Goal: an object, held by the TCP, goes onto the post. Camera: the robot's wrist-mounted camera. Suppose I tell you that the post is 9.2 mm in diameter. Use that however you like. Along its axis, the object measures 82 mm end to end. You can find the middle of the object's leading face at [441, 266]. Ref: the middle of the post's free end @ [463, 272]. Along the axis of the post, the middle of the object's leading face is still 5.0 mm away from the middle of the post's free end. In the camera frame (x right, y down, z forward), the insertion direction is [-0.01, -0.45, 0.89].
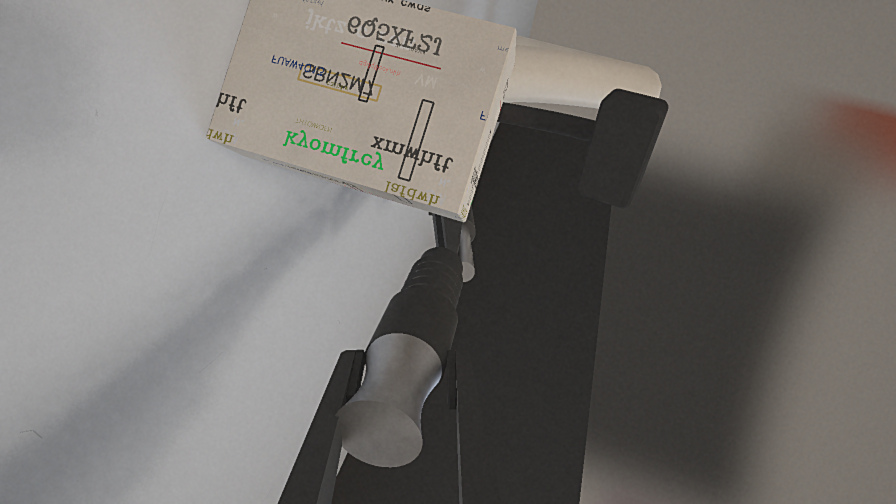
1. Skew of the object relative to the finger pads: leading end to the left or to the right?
right
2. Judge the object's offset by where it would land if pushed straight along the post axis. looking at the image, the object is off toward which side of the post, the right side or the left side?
the left side
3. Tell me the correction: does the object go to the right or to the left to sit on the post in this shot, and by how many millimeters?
To the right, 8.4 millimeters
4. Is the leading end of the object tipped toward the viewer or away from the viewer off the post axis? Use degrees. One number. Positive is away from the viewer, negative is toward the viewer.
-1
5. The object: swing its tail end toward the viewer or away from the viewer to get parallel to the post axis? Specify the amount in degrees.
1 deg toward
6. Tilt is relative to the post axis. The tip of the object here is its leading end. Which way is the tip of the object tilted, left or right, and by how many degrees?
Right, 11 degrees
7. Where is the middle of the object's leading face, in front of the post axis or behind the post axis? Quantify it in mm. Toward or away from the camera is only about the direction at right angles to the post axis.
5.6 mm in front
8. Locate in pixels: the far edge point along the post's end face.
[463, 282]
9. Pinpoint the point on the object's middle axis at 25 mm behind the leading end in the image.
[427, 302]
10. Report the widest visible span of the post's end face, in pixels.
23
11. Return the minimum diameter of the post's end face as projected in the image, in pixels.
20
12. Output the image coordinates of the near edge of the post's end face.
[462, 261]
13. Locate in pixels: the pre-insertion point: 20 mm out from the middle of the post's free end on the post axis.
[465, 298]
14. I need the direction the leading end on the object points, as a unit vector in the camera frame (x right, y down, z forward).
[0.17, -0.46, 0.87]
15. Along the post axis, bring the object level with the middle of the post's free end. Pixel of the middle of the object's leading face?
[441, 260]
